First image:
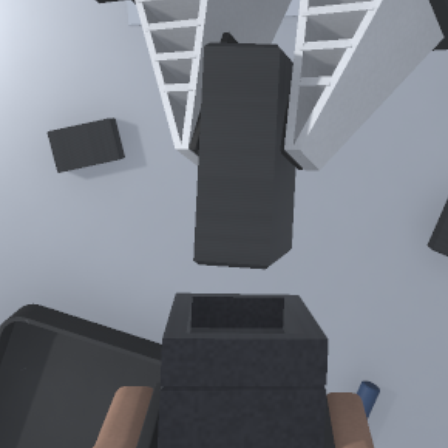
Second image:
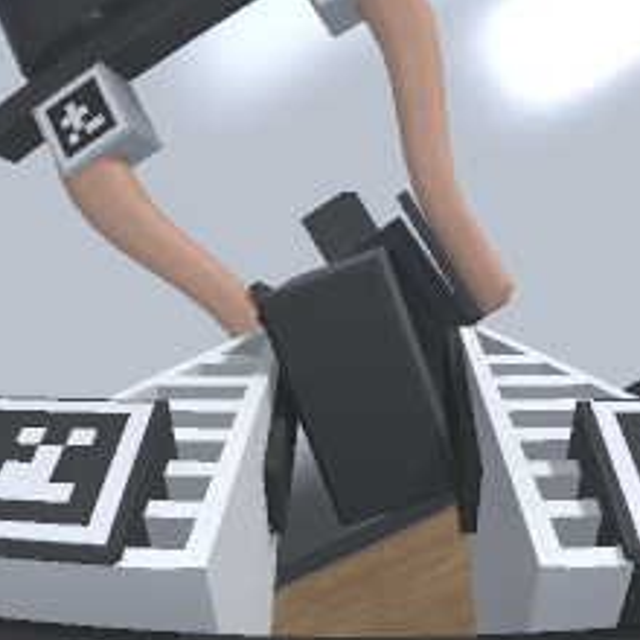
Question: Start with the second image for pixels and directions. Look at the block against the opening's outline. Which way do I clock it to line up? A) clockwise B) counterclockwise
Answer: B
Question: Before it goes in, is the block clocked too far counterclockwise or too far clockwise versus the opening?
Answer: clockwise
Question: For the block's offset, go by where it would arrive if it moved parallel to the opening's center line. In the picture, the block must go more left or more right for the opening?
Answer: More right
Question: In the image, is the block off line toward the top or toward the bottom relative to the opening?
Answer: Toward the top
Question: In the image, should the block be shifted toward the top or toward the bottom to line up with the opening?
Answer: Toward the bottom
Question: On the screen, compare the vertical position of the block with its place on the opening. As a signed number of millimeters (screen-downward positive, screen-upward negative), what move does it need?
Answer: +5.9 mm
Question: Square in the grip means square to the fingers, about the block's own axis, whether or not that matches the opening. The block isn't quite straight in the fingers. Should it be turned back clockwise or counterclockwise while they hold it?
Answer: It should be turned back clockwise, 20 degrees.
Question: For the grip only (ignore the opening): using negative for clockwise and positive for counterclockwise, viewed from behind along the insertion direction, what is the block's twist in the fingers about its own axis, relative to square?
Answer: 20°
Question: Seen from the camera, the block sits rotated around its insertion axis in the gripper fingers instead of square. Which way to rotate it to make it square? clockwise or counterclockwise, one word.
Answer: clockwise
